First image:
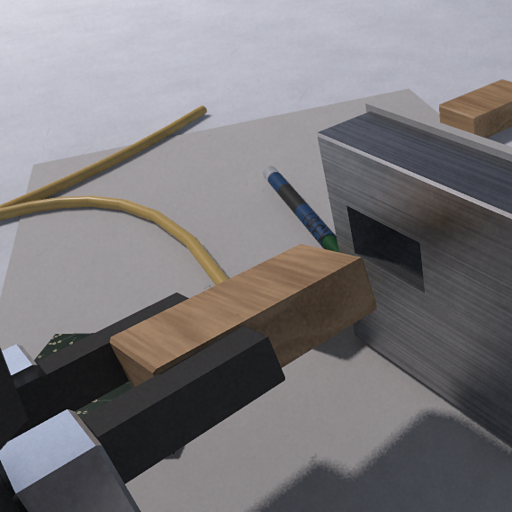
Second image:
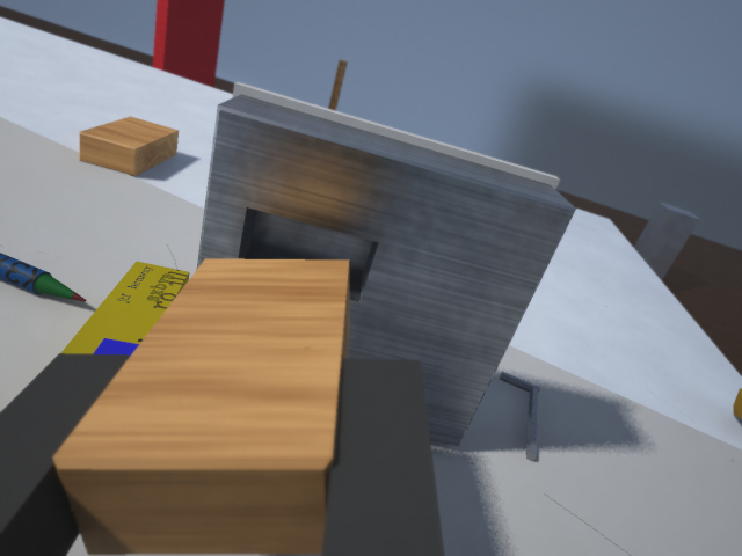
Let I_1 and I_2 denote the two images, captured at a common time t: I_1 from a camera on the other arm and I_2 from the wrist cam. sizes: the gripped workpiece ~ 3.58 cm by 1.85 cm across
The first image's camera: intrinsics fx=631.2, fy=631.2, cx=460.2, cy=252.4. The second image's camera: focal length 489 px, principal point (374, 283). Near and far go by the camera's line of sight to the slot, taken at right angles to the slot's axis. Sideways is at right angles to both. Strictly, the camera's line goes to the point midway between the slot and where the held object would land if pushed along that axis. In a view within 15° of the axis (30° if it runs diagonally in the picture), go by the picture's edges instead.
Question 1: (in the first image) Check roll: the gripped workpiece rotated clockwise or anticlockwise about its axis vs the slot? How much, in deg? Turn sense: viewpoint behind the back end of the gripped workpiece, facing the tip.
anticlockwise, 15 degrees
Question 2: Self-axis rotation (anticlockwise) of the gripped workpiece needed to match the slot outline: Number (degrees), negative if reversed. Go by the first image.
-15
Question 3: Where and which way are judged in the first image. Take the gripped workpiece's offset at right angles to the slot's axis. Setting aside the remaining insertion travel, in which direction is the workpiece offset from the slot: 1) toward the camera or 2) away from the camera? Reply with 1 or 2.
2
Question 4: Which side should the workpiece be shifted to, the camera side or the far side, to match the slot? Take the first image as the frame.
The camera side, 5 mm.
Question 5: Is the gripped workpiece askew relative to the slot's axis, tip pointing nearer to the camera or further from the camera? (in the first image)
further
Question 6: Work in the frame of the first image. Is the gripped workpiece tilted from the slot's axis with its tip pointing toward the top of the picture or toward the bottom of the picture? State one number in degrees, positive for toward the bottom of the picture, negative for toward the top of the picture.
1
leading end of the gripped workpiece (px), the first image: (339, 273)
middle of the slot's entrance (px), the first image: (384, 248)
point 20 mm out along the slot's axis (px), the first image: (338, 274)
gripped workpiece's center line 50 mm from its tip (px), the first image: (201, 349)
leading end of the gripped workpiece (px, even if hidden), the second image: (280, 290)
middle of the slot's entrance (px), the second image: (306, 257)
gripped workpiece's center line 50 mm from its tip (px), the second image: (232, 424)
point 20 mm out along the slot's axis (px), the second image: (295, 289)
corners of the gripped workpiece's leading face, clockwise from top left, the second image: (210, 260), (345, 262), (346, 318), (218, 317)
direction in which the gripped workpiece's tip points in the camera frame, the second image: [-0.01, -0.44, 0.90]
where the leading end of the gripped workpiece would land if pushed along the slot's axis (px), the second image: (291, 262)
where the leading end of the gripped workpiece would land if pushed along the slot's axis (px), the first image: (378, 251)
